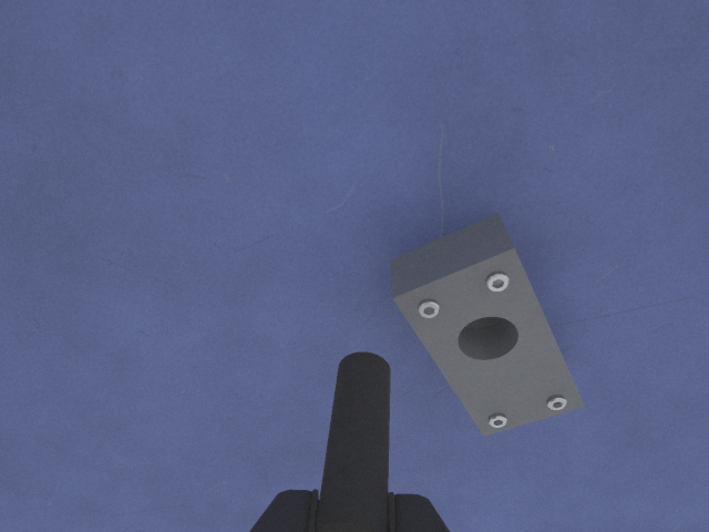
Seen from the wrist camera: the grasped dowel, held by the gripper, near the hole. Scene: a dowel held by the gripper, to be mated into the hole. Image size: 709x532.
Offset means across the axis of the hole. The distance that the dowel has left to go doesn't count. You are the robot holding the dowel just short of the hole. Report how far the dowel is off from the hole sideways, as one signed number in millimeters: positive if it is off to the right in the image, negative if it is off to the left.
-27.4 mm
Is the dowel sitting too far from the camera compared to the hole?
Yes
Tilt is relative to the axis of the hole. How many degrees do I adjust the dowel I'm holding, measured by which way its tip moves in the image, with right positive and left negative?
-3°
